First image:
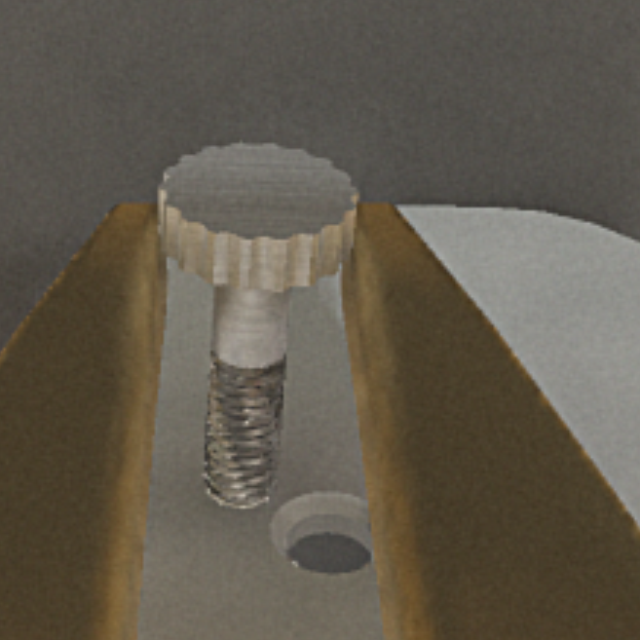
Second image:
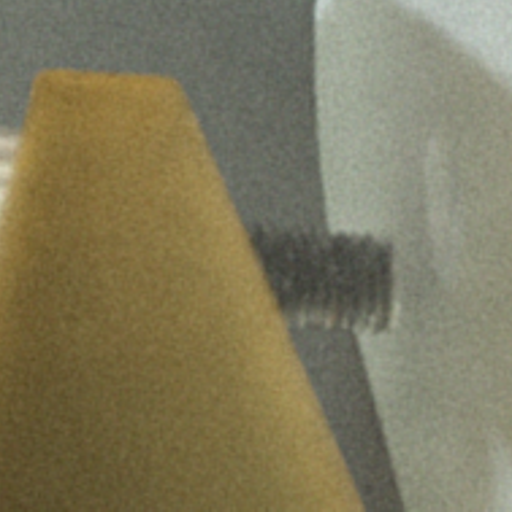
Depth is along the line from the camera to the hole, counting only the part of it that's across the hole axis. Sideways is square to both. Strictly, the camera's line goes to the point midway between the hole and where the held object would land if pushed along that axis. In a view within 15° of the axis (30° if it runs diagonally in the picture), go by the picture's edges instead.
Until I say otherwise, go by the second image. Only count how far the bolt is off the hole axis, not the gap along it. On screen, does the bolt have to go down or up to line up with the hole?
Up
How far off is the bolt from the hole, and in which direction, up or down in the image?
5.2 mm down
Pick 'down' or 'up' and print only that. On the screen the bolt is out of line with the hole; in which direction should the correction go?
up
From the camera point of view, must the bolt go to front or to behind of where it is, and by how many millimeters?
To front, 5.5 mm
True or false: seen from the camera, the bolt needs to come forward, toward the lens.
True
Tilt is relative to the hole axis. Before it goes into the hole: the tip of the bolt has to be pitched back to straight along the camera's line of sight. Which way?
Toward the lens
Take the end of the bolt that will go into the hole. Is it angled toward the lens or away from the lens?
Away from the lens
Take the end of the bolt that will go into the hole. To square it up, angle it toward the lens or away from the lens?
Toward the lens
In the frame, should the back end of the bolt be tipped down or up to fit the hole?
down
